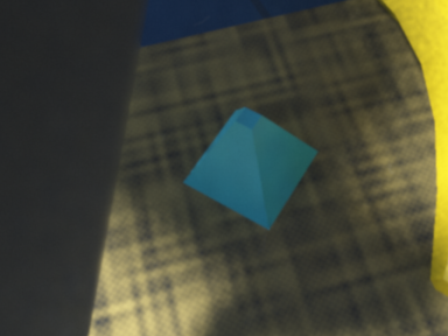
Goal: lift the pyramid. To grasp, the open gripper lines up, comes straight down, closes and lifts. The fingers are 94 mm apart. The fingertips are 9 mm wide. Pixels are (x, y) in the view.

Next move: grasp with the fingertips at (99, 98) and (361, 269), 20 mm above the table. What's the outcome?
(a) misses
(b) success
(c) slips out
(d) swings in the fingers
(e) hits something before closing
a
